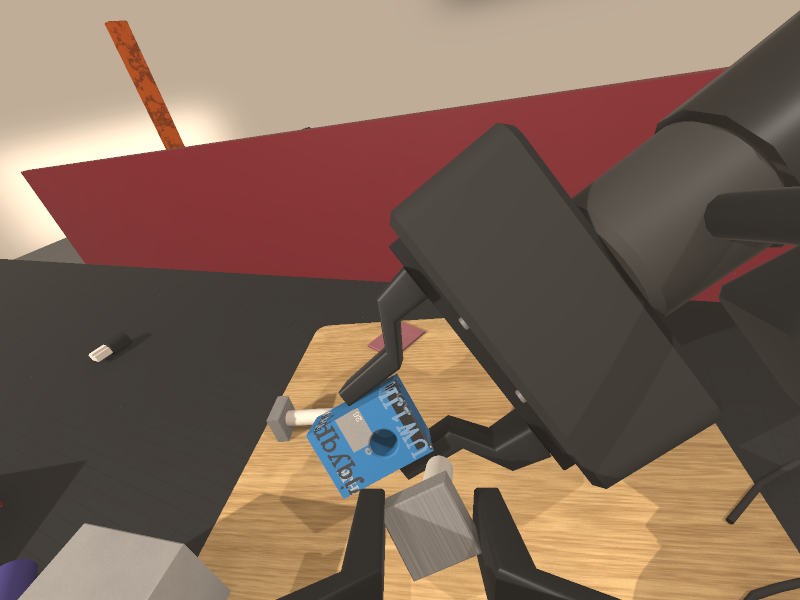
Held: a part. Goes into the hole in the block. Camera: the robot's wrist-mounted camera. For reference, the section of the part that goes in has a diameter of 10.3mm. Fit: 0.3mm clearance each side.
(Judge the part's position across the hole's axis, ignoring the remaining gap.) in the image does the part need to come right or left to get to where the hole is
left
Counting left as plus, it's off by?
-20.5 mm
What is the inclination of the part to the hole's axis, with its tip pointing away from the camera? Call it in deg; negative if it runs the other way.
+4
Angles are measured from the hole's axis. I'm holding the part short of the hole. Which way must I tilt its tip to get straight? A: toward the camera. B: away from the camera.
A
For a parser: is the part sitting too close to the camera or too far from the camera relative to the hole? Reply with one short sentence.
It is too far from the camera.
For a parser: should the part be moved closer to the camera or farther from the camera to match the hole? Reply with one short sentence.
It should be moved closer to the camera.
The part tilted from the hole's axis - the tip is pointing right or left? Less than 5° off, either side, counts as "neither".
Right
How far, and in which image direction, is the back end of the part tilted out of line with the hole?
10° to the left
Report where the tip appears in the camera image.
(439, 469)
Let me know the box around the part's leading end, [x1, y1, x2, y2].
[426, 455, 453, 482]
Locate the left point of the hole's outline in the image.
(369, 445)
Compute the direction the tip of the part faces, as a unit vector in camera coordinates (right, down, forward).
[0.17, -0.02, 0.98]
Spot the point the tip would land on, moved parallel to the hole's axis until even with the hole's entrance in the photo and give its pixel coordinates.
(438, 464)
